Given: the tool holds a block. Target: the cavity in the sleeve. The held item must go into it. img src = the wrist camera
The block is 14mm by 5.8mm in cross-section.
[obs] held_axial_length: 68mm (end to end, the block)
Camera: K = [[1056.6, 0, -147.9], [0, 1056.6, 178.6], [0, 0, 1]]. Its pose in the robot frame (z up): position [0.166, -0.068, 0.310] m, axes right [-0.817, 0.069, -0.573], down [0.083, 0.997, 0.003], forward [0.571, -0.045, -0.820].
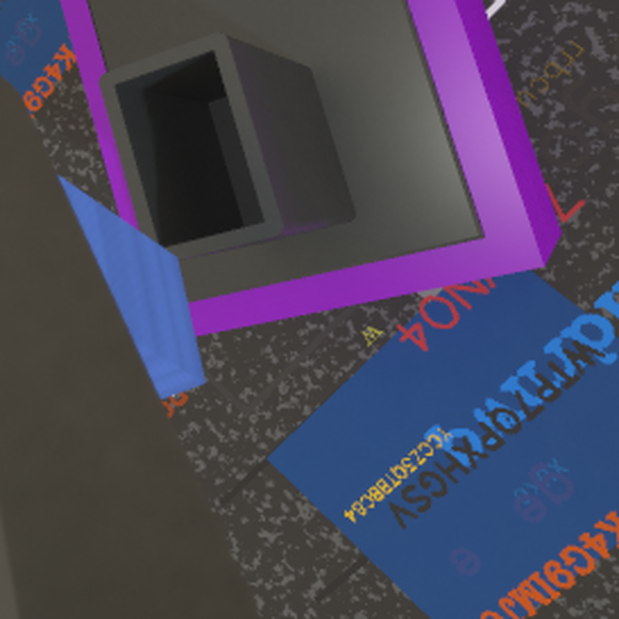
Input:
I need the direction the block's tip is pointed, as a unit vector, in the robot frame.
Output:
[-0.24, 0.45, -0.86]

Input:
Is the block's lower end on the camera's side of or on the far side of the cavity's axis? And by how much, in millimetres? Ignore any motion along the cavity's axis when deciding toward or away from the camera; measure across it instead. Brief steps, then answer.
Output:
Tip at (171, 331), cavity at (186, 150)
Gap along the axis ≈ 21.3 mm
Pushed straight in, it lands at (230, 309)
Its miss has a component of 17.0 px towards the camera
Scale that way ≈ 8.57 px/mm
Offset = 17.0 / 8.57 = 2.0 mm
Answer: 2.0 mm to the camera's side

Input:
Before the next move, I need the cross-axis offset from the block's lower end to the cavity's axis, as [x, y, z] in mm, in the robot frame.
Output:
[3.6, -18.9, 0.0]

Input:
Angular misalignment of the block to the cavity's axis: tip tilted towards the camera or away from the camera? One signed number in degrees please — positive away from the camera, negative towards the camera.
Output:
-13

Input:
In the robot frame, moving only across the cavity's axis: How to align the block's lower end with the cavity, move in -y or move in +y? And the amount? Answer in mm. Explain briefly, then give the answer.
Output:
Move down in the image ≈ -19.1 mm, along [-0.08, 1.00, 0.00]
Move away from the camera ≈ 2.0 mm, along [1.00, 0.08, 0.00]
y: -19.1 × 1.0 + 2.0 × 0.08 = -18.9 mm
Answer: 18.9 mm -y

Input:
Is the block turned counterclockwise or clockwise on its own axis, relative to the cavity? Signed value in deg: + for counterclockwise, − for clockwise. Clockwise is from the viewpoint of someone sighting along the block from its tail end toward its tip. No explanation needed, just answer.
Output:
9

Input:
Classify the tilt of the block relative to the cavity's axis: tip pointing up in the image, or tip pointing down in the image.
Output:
Down

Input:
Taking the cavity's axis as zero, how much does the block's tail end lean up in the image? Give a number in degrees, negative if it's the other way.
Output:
28

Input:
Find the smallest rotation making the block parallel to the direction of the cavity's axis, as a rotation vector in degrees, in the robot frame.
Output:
[-27, -14, 0]
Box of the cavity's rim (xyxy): [114, 49, 265, 248]
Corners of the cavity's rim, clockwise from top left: (114, 84), (213, 49), (265, 222), (159, 248)
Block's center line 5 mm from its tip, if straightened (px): (154, 338)
